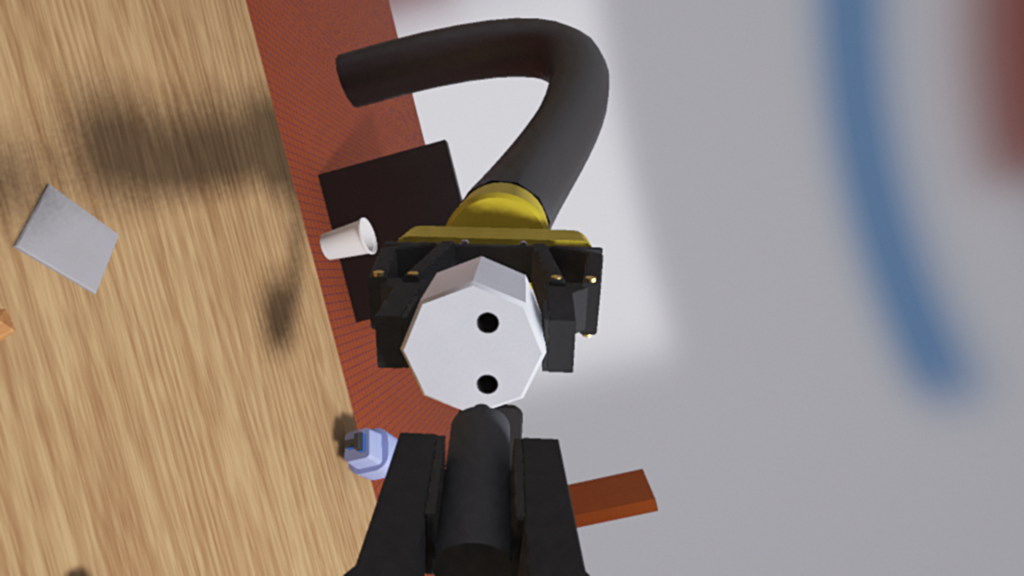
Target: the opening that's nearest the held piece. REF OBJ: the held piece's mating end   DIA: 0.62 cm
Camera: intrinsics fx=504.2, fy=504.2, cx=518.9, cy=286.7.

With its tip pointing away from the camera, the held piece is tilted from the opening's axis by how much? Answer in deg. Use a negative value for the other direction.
-11
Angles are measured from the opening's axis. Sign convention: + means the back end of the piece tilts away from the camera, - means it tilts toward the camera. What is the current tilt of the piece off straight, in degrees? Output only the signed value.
+11
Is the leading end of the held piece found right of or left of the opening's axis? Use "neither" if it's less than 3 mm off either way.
neither
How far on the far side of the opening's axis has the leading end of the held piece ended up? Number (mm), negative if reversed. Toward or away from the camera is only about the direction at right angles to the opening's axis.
-4
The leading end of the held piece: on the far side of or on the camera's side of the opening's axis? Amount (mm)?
camera's side, 4 mm
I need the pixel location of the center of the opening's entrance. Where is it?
[487, 384]
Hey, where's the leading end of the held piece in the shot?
[481, 411]
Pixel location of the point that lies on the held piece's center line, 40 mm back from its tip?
[474, 532]
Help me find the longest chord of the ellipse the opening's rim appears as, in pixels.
20 px
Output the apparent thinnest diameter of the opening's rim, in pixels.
18 px
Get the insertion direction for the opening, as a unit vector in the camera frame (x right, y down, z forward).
[0.01, -0.29, 0.96]
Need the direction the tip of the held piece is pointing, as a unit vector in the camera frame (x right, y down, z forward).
[-0.03, -0.47, 0.88]
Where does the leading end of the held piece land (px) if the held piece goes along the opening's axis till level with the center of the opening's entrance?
[487, 373]
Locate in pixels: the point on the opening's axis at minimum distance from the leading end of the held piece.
[481, 423]
